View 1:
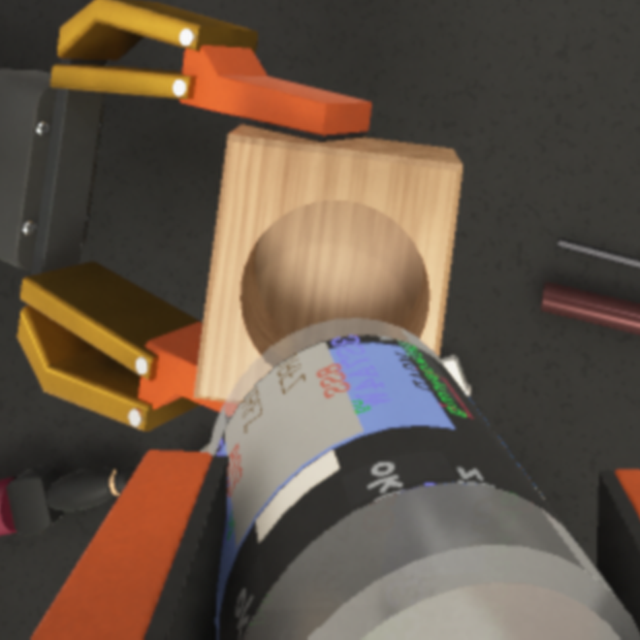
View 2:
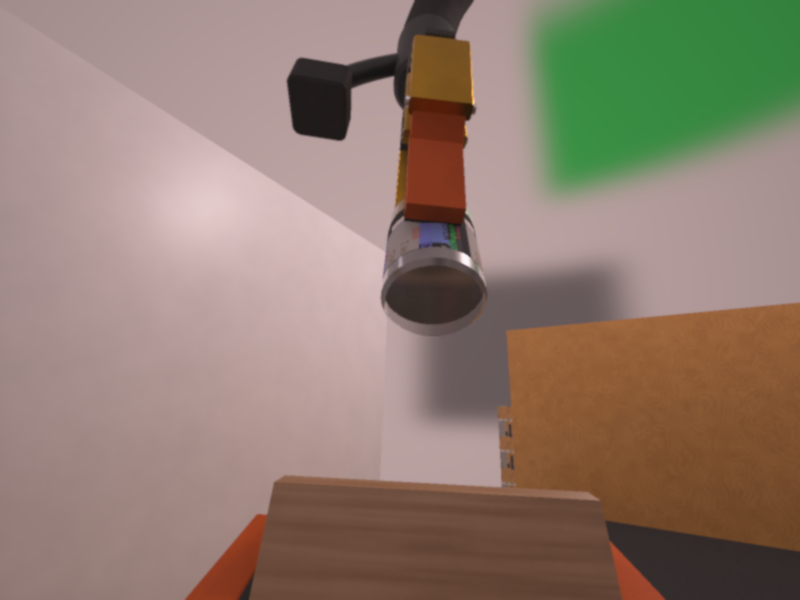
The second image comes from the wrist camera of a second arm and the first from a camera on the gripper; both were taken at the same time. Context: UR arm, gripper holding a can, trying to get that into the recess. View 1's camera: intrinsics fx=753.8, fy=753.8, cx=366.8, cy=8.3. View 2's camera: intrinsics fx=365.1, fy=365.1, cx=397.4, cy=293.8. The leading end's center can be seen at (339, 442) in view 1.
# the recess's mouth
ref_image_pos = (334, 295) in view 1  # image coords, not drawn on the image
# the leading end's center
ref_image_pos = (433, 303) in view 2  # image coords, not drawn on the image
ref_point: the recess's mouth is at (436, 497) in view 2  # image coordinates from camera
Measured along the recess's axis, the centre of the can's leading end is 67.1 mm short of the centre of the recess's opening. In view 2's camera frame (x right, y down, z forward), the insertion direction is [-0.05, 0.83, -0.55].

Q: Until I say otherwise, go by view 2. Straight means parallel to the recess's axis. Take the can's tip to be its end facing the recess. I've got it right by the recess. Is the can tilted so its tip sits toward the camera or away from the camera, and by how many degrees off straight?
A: Tip toward the camera, 14°

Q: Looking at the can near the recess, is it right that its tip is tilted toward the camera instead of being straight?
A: Yes

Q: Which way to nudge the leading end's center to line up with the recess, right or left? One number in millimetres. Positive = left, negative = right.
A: -1

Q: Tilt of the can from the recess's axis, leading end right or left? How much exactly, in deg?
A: right, 1°

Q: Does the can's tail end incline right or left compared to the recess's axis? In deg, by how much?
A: left, 1°

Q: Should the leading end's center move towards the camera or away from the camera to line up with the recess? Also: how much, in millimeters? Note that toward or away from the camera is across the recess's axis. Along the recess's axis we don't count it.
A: towards, 4 mm

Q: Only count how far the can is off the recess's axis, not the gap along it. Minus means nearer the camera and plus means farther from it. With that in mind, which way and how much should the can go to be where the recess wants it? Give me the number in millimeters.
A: -4 mm
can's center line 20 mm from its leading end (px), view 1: (368, 523)
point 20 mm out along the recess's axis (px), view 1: (330, 326)
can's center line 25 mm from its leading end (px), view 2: (431, 265)
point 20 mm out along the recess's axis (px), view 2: (435, 424)
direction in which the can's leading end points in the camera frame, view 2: [-0.04, 0.67, -0.74]
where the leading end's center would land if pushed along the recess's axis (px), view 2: (434, 498)
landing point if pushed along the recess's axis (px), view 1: (351, 297)
